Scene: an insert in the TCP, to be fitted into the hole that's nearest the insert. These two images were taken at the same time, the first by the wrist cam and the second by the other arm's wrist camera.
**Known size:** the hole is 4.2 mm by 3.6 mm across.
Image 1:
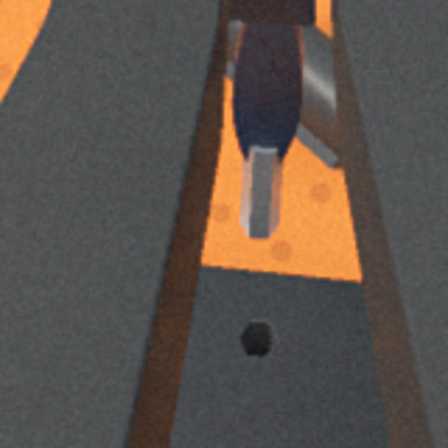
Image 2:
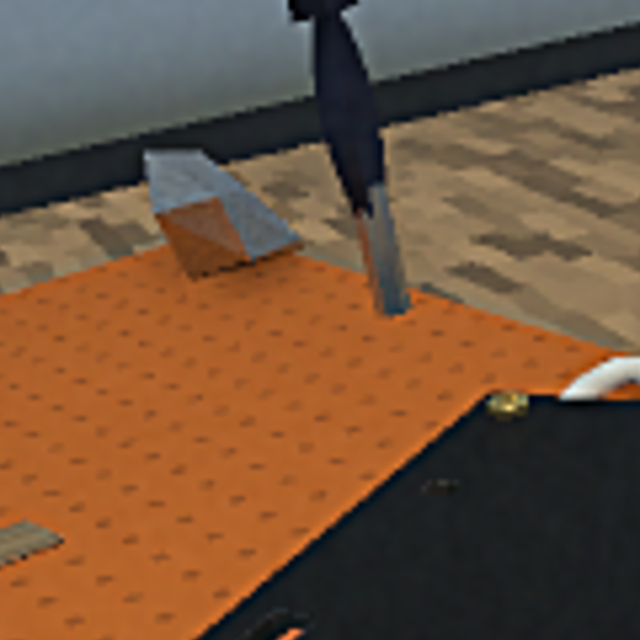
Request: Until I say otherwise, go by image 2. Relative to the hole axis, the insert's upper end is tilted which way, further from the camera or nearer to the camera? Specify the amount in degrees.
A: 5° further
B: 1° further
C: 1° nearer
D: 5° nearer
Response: A
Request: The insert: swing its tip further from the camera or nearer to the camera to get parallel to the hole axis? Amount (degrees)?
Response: further, 5°
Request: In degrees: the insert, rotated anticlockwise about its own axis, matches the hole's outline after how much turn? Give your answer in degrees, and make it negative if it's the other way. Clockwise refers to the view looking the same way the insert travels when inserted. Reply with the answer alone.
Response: -3
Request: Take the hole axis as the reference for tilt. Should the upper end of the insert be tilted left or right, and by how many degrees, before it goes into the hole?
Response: Right, 5 degrees
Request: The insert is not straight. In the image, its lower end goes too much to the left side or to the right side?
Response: right
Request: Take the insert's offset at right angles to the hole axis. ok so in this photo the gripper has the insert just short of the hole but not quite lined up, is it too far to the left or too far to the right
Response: too far to the left
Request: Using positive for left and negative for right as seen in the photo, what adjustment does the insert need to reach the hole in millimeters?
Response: -2.0 mm
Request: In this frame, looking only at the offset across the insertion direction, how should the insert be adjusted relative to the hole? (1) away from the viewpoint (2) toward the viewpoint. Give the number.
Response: 2
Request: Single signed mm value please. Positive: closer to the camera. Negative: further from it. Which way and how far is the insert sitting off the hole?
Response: -1.2
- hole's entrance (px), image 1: (258, 338)
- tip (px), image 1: (259, 224)
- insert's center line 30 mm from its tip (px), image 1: (271, 20)
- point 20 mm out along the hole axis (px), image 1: (256, 247)
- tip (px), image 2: (394, 312)
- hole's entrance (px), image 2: (438, 488)
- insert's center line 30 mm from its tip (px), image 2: (330, 33)
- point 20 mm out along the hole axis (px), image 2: (414, 314)
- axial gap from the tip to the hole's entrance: 20.1 mm
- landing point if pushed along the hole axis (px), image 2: (420, 486)
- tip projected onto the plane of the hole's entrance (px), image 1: (261, 316)
